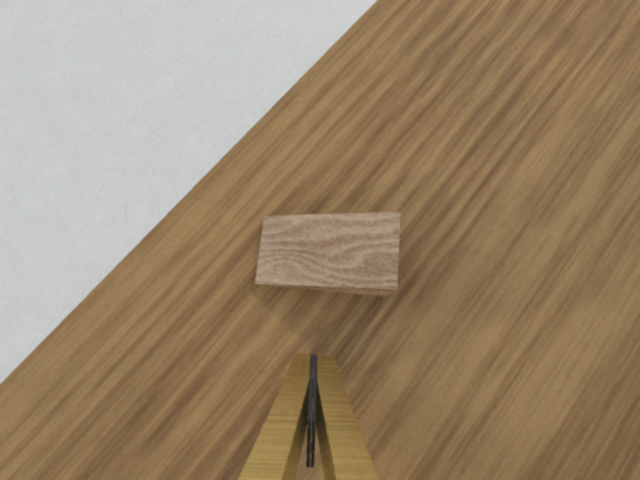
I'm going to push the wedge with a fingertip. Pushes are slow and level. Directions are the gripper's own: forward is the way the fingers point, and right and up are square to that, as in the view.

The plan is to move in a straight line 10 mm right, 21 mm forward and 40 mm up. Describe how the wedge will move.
It slides along with almost no turn.
